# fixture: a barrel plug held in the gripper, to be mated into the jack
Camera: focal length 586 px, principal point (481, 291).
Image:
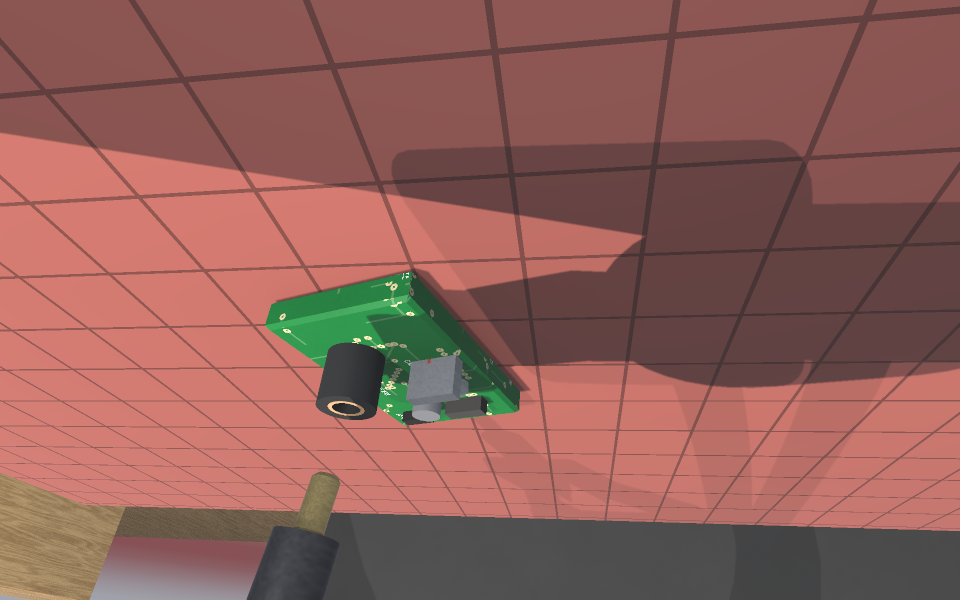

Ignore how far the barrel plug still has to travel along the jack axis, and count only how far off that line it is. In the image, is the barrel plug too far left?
Yes
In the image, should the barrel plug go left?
No
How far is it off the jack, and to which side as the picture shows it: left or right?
0.9 mm to the left
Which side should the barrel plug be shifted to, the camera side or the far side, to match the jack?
The far side, 2.7 mm.
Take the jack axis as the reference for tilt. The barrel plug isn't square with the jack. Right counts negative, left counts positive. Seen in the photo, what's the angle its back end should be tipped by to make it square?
-7°
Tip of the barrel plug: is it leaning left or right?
Right.
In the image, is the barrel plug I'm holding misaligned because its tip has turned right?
Yes
